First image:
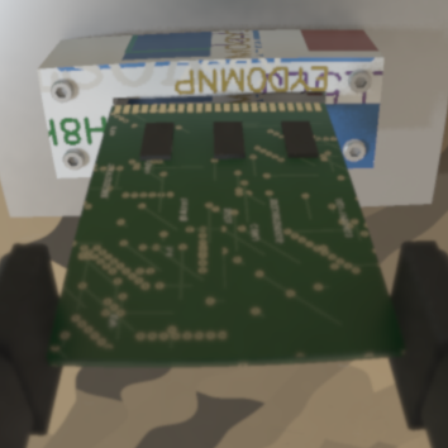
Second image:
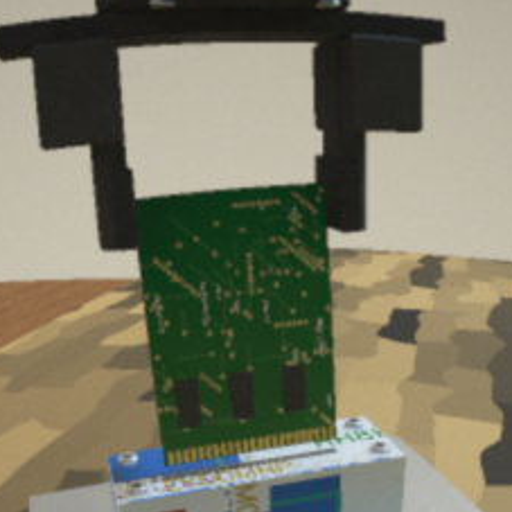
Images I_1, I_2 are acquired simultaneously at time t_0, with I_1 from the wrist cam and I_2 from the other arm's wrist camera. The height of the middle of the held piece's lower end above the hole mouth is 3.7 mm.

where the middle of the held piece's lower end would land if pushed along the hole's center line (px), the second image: (252, 463)
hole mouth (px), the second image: (252, 463)
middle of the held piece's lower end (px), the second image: (252, 451)

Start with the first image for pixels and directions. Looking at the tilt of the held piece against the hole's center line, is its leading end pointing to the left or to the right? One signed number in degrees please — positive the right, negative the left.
-1

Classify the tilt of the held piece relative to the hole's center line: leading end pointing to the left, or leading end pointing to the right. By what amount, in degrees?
1° left

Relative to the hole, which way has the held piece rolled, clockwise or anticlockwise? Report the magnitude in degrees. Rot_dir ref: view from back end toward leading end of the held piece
2° clockwise

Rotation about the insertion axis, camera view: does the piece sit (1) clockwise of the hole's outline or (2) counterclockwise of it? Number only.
1
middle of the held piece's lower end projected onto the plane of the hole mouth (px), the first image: (218, 99)

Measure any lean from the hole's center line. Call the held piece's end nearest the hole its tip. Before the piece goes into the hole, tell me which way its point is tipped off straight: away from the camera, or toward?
Toward

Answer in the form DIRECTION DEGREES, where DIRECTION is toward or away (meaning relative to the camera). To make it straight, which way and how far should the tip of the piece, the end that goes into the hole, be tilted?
away 4
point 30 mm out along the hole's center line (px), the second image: (247, 357)
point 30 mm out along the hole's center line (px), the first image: (217, 165)
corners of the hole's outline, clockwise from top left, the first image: (112, 97), (326, 91), (325, 103), (113, 109)
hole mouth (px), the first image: (219, 99)
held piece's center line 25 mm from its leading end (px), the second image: (244, 360)
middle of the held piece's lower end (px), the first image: (218, 106)
